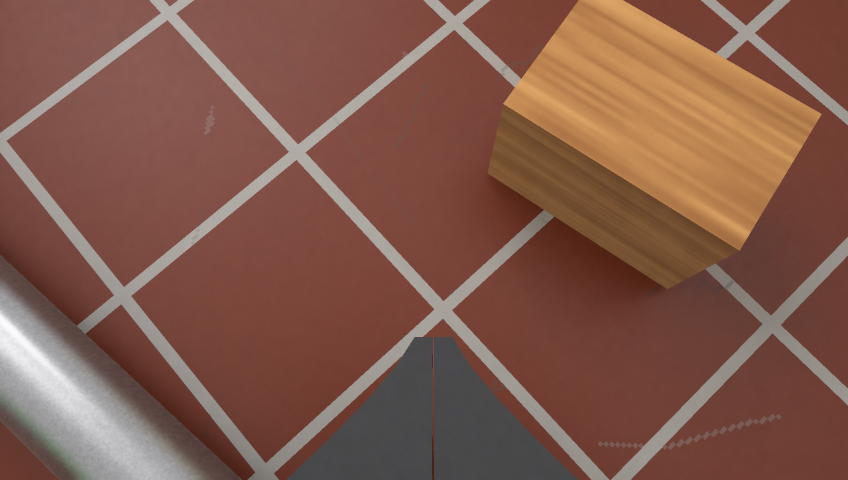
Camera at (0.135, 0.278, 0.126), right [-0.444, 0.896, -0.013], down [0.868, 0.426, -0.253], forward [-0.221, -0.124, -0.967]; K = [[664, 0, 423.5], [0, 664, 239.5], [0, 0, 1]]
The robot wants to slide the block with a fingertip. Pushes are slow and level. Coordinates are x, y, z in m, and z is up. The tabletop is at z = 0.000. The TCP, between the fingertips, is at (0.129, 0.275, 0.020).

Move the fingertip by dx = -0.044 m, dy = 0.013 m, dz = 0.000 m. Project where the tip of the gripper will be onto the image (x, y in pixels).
(615, 167)

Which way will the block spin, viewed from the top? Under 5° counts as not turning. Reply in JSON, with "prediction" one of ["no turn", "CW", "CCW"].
{"prediction": "no turn"}
